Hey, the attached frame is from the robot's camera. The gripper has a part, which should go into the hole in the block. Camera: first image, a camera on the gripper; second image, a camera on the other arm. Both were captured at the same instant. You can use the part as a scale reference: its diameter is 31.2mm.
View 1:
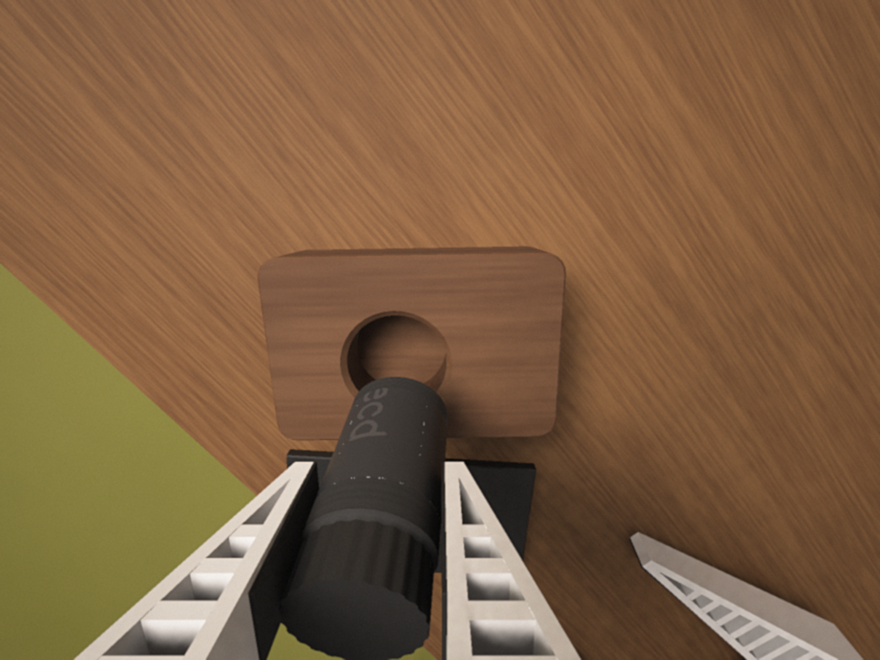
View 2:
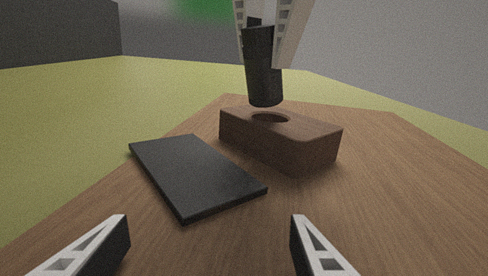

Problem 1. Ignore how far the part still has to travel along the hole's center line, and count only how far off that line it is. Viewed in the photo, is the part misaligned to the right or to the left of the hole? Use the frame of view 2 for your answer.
Left
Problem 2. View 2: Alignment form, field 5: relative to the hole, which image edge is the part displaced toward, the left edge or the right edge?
Left edge
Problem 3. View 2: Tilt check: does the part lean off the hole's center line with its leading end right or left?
Right
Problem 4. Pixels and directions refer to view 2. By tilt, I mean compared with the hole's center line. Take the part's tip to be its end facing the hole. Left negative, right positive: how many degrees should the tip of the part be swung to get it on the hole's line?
-11°
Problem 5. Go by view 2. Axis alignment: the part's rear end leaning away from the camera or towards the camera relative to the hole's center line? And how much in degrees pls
Towards, 8°
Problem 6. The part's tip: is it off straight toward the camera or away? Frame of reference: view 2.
Away, by 8°.
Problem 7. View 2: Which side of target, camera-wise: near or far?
Near.
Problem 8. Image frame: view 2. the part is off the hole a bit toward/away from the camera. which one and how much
toward, 10 mm
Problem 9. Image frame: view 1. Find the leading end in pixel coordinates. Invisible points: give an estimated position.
[400, 412]
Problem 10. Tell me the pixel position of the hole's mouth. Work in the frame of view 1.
[396, 365]
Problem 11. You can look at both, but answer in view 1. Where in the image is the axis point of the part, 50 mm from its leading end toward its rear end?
[368, 559]
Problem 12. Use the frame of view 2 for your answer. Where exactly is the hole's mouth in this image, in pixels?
[270, 116]
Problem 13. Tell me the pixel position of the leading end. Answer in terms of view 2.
[266, 102]
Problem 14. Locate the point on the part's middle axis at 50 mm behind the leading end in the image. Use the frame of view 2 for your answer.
[260, 44]
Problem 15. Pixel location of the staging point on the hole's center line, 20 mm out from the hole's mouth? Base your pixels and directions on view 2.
[272, 95]
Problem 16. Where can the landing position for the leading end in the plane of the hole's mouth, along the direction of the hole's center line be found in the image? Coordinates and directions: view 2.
[264, 118]
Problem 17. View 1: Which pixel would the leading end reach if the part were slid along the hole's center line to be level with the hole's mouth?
[404, 393]
